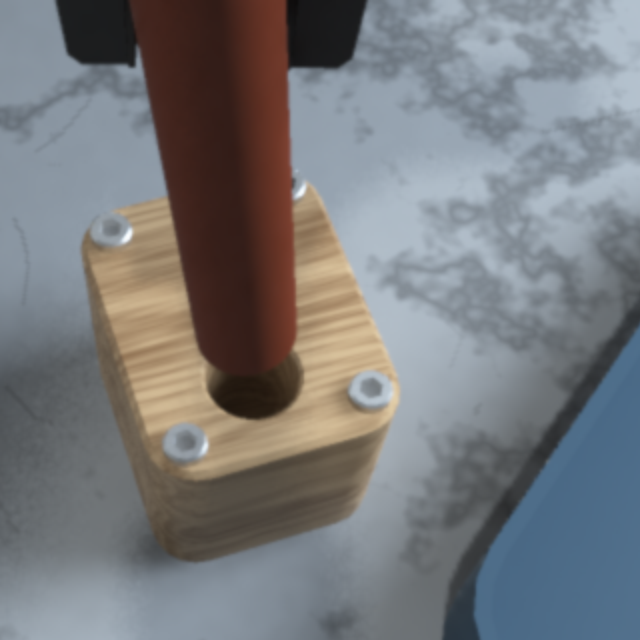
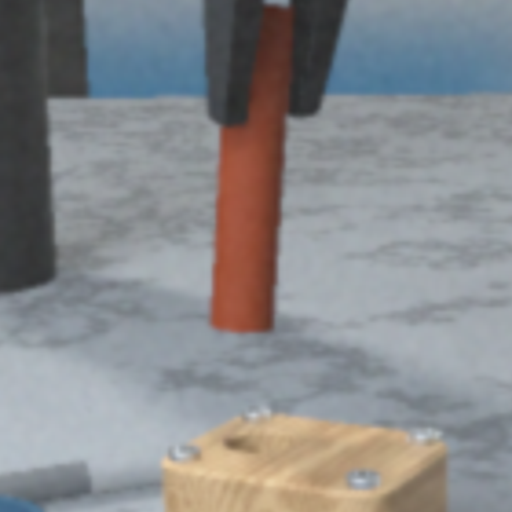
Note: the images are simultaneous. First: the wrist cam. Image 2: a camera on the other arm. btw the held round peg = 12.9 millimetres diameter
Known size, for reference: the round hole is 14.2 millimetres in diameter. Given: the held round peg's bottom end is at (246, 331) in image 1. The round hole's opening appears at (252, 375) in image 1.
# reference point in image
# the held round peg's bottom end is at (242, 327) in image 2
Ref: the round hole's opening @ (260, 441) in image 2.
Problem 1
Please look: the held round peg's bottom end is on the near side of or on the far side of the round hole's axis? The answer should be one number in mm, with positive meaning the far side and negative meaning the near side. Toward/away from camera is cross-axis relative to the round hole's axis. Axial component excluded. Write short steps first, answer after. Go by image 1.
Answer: Image 1: lower end at (246, 331), round hole at (252, 375)
Image 2: lower end at (242, 327), round hole at (260, 441)
Let g be the gap along the axis, d the offset away from image 1's camera, and s the offset to the right in image 1
s ≈ -1.4 mm
In image 1 it looks 5.4 mm out along the axis: 0.51 g + 0.86 d + 0.01 s = 5.4
In image 2 it looks 22.9 mm out along the axis: 0.95 g - 0.24 d - 0.18 s = 22.9
Solving: g = 22.1 mm, d = -6.8 mm
Answer: -6.8
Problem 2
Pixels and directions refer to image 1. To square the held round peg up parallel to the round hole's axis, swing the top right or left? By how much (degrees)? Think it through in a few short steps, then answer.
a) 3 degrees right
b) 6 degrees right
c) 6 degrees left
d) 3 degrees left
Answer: Lower end at (246, 331)
30 mm back along its center line: (226, 161)
If it were straight, that would be at (259, 163)
The difference has a component of 33.2 px left
At about 9.97 px/mm, that's 33.2 / 9.97 = 3.3 mm
Its top leans asin(3.3 / 30) = 6° that way, so its lower end points right
Answer: b
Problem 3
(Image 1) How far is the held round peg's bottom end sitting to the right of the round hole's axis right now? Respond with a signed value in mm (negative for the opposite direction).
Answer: -1.4
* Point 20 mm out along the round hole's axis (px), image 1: (260, 296)
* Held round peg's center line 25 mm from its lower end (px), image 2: (249, 202)
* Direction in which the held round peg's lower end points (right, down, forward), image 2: [-0.07, 0.98, 0.21]
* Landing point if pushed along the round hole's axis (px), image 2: (245, 432)
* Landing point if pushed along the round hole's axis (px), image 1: (239, 415)
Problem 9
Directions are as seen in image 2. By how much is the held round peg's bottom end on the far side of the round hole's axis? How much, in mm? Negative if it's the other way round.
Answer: 6.2
